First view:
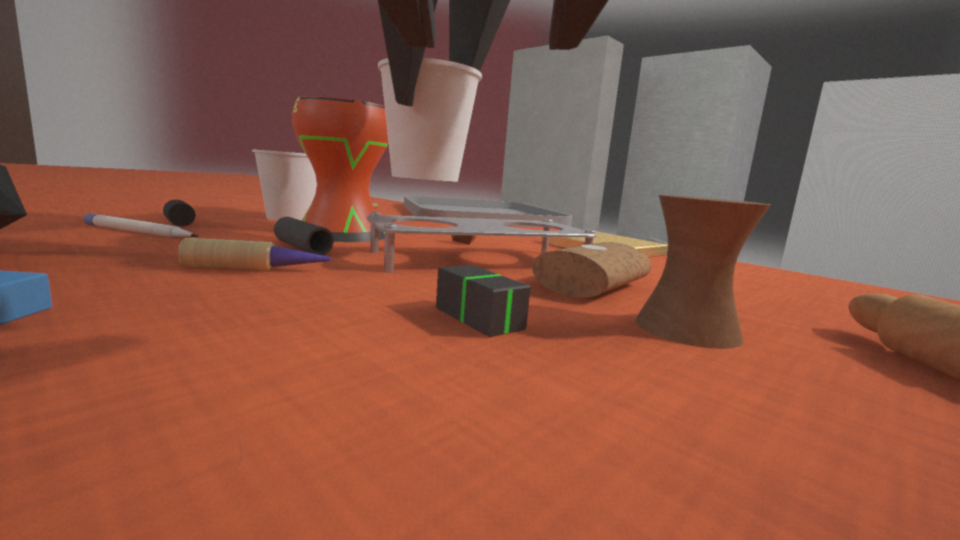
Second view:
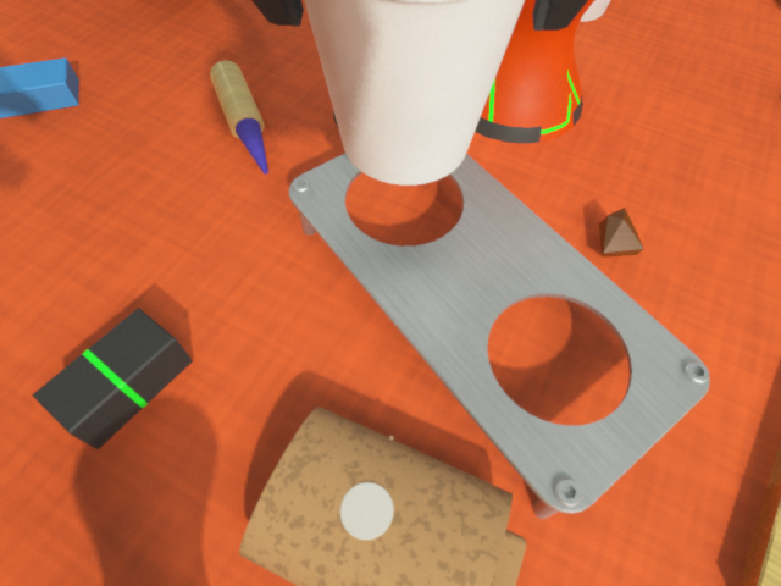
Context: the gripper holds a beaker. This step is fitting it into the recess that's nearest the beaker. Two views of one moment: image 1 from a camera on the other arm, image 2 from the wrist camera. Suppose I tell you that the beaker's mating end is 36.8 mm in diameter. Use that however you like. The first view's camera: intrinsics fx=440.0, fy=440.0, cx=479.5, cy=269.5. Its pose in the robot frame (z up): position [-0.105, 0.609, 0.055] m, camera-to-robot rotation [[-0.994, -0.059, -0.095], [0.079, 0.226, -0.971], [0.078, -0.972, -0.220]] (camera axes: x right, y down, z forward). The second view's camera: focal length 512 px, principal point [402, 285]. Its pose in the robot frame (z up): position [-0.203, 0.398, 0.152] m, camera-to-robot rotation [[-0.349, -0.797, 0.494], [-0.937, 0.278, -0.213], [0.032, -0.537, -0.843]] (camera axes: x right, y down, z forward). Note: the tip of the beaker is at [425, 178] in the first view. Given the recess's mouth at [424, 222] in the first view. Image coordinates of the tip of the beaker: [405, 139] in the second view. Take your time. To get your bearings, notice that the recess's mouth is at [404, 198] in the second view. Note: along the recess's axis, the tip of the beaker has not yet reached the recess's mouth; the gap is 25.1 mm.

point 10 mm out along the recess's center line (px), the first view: [425, 205]
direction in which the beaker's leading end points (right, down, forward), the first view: [-0.08, 0.97, 0.22]
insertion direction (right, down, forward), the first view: [-0.08, 0.97, 0.22]
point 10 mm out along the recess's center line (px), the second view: [405, 177]
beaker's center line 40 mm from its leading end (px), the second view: [412, 2]
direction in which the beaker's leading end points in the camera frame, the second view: [-0.03, 0.54, 0.84]
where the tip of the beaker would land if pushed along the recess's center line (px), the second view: [402, 197]
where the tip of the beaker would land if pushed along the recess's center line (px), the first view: [422, 222]
